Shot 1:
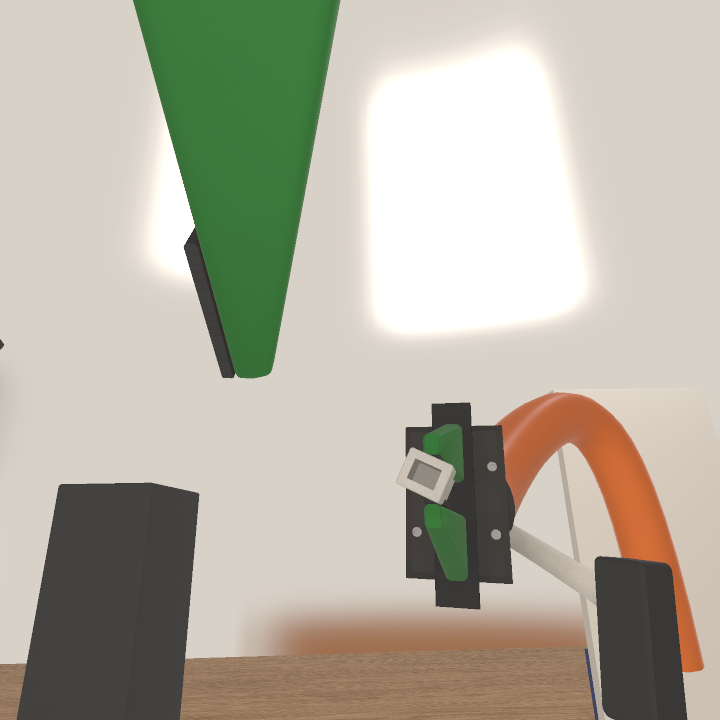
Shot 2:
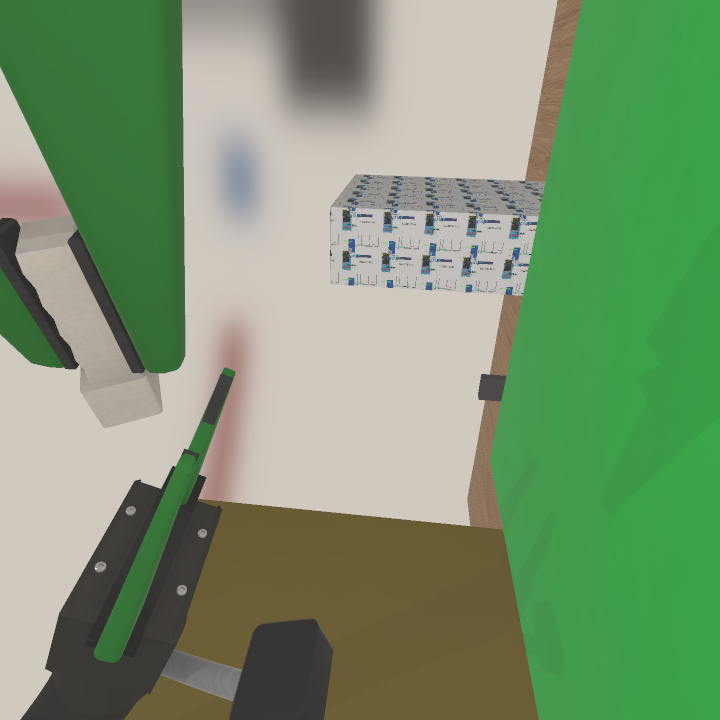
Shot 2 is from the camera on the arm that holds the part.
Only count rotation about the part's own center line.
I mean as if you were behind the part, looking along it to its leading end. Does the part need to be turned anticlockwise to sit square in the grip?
No
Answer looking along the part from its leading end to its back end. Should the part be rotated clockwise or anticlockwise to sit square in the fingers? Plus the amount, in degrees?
Anticlockwise, 25°
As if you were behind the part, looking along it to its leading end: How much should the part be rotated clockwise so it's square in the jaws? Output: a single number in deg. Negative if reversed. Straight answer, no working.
25
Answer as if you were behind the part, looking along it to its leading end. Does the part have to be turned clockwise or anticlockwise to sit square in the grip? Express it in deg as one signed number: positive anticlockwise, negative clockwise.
-25
